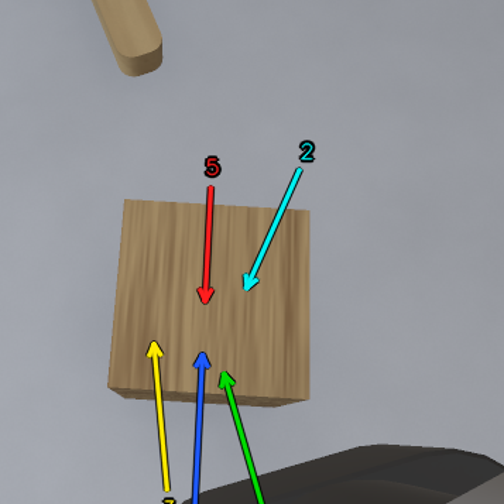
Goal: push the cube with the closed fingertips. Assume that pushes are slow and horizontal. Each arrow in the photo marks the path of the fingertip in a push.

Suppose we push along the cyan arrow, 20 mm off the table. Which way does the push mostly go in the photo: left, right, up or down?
down

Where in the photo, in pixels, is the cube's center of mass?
(207, 314)

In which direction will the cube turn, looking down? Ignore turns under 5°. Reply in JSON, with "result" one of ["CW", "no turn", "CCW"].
{"result": "CW"}
